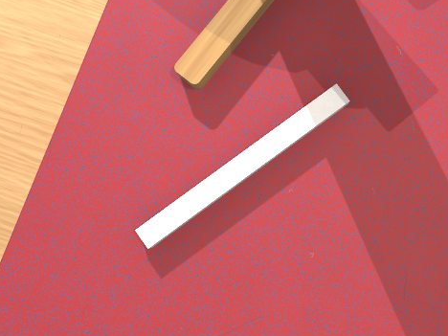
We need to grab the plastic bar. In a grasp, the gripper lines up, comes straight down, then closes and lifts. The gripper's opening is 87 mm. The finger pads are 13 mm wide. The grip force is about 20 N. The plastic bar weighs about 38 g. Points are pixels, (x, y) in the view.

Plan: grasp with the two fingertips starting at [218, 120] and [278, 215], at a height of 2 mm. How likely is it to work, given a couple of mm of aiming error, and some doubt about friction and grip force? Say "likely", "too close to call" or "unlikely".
likely
